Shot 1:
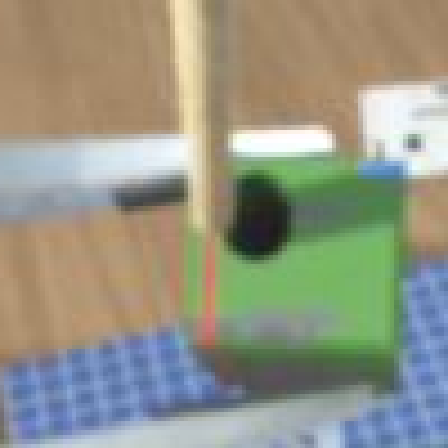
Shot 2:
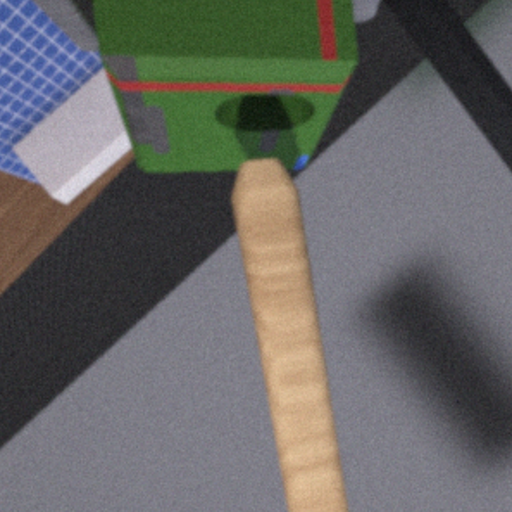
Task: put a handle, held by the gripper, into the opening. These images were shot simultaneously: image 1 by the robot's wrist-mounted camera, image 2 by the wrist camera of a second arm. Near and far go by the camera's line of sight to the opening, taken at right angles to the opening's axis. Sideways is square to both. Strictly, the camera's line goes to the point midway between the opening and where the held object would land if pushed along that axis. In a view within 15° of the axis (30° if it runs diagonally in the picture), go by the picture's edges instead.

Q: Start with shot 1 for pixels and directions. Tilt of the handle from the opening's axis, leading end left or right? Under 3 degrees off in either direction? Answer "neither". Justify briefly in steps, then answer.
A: Leading end at (214, 213)
50 mm back along its center line: (207, 54)
If it were straight, that would be at (151, 89)
The difference has a component of 64.8 px right
At about 9.16 px/mm, that's 64.8 / 9.16 = 7.1 mm
Its back end leans asin(7.1 / 50) = 8° that way, so its leading end points left
=> Left
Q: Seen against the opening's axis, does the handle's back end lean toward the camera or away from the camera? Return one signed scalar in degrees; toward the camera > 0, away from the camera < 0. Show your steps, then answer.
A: Leading end at (214, 213)
50 mm back along its center line: (207, 54)
If it were straight, that would be at (151, 89)
The difference has a component of 12.6 px away from the camera
At about 9.05 px/mm, that's 12.6 / 9.05 = 1.4 mm
Its back end leans asin(1.4 / 50) = 2° that way, so its leading end points toward the camera
=> -2
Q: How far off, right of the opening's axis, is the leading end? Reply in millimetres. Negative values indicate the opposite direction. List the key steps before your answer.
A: Leading end at (214, 213), opening at (256, 216)
Gap along the axis ≈ 8.7 mm
Pushed straight in, it lands at (222, 229)
Its miss has a component of 36.5 px left
Scale that way ≈ 6.53 px/mm
Offset = 36.5 / 6.53 = 5.6 mm
=> -5.6
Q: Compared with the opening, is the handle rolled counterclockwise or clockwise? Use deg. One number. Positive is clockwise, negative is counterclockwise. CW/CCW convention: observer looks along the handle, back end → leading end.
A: 4
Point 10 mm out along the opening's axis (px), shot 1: (249, 198)
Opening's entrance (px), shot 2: (265, 114)
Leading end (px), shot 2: (259, 163)
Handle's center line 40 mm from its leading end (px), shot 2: (308, 450)
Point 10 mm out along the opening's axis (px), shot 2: (272, 186)
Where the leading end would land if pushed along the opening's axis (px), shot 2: (253, 95)
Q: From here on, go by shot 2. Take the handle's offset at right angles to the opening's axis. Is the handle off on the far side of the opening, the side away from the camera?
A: No
